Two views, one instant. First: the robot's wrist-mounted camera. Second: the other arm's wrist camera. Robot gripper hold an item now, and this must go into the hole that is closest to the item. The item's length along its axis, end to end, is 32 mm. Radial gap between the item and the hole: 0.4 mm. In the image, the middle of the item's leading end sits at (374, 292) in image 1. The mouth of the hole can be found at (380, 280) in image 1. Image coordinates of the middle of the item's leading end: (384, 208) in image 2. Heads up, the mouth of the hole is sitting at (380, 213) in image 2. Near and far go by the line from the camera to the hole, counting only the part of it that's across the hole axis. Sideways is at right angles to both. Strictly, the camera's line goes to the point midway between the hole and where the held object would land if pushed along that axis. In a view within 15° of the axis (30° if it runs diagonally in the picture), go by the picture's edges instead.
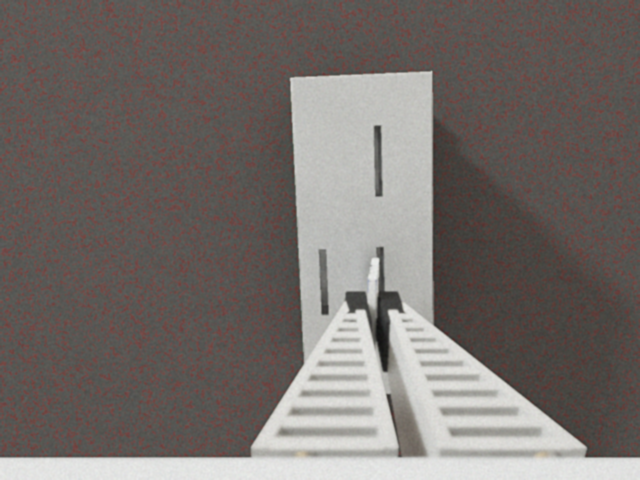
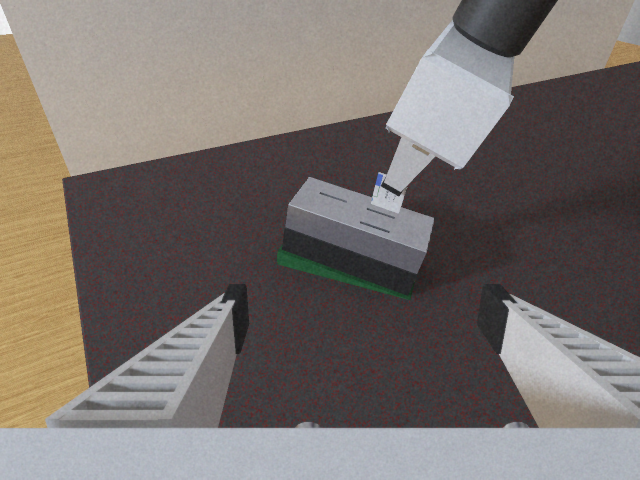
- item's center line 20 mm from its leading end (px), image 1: (373, 308)
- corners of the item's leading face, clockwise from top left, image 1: (372, 258), (378, 258), (377, 326), (371, 326)
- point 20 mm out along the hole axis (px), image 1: (388, 294)
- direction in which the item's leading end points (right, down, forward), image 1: [0.14, -0.13, 0.98]
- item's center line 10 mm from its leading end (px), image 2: (387, 199)
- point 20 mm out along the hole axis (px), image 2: (386, 193)
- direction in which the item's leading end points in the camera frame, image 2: [-0.09, 0.66, 0.74]
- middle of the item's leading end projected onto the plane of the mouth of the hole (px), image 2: (382, 216)
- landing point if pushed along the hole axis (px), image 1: (372, 286)
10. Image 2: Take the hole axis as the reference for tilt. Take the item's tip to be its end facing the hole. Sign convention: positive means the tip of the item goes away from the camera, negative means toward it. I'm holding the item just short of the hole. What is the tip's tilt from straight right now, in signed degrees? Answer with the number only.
8
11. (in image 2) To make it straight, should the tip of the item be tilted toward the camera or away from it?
The tip should be tilted 8° toward the camera.
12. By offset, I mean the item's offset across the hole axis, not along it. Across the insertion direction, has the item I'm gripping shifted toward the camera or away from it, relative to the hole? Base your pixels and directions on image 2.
It has shifted toward the camera.
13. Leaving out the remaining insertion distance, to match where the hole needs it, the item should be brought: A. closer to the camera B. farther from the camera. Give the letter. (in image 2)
B
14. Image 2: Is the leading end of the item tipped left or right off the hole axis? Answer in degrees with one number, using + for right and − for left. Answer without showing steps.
1
